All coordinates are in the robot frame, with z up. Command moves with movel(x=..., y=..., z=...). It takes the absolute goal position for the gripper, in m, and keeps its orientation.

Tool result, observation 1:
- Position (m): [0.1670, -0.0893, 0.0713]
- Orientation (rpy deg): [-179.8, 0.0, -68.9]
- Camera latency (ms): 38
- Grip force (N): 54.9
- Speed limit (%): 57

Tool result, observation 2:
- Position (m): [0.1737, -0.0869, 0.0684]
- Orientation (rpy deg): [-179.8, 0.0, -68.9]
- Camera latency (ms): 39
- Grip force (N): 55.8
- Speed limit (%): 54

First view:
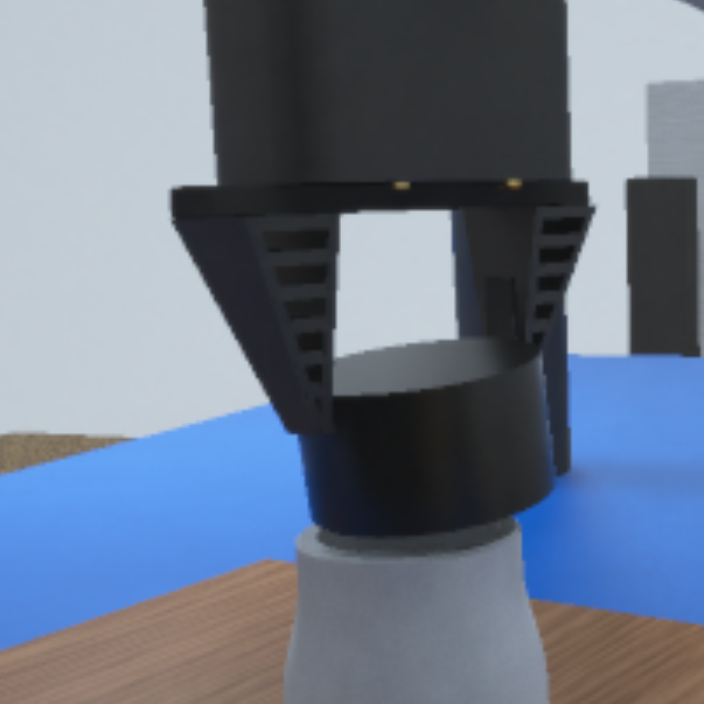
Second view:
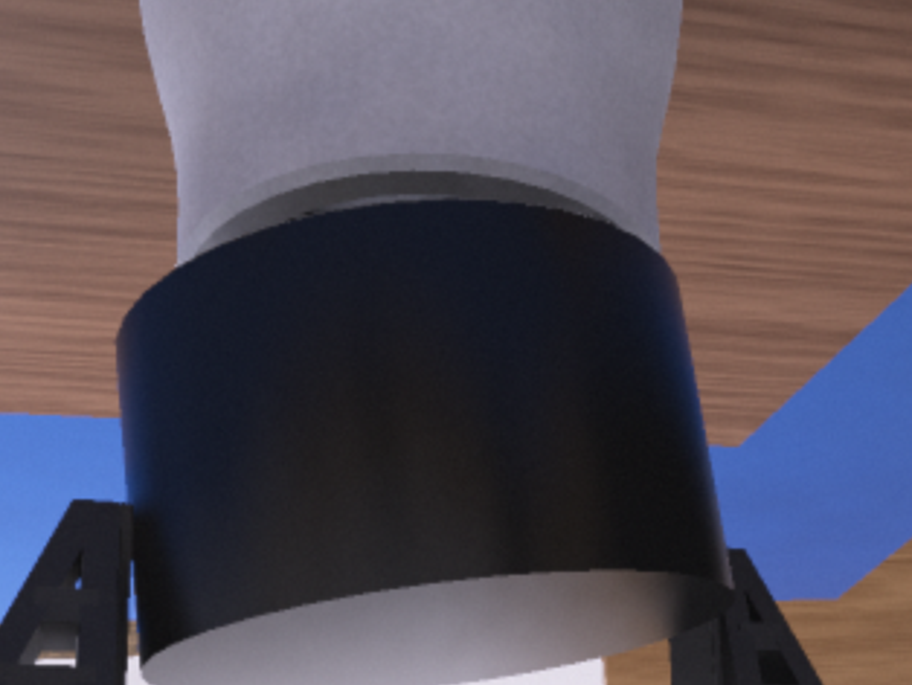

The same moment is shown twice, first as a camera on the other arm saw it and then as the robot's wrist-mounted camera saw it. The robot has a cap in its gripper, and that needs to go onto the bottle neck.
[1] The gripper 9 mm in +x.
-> movel(x=0.1827, y=-0.0869, z=0.0684)
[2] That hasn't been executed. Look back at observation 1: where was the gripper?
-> [0.1670, -0.0893, 0.0713]
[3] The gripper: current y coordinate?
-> -0.0869 m
